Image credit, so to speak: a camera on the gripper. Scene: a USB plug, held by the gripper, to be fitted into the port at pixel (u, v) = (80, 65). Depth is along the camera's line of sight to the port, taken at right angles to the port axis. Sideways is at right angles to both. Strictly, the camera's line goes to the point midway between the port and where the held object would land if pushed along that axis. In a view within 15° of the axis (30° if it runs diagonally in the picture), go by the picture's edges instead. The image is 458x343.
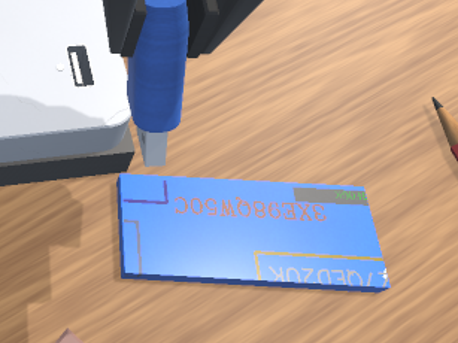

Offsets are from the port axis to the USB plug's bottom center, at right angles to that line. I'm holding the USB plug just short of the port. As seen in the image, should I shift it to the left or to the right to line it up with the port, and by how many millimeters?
To the left, 21.9 mm
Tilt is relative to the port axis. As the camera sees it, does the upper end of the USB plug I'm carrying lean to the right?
No
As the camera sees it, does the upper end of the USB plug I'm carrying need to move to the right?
Yes
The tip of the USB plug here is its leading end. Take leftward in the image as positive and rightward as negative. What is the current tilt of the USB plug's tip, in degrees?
-13°
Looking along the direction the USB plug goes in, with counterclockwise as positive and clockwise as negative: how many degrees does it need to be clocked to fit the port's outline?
7°
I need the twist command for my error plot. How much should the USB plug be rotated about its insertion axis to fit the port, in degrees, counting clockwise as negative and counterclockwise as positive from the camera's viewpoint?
7°
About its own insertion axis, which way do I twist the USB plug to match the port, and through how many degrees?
Counterclockwise, through 7 degrees.
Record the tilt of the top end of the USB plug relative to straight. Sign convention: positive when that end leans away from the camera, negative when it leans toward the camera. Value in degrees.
18°
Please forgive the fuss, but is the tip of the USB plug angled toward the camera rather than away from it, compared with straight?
Yes
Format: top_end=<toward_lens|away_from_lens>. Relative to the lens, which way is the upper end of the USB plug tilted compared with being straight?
top_end=away_from_lens
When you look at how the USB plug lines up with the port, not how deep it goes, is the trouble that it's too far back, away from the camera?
No
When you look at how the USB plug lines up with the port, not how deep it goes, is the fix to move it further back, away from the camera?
Yes
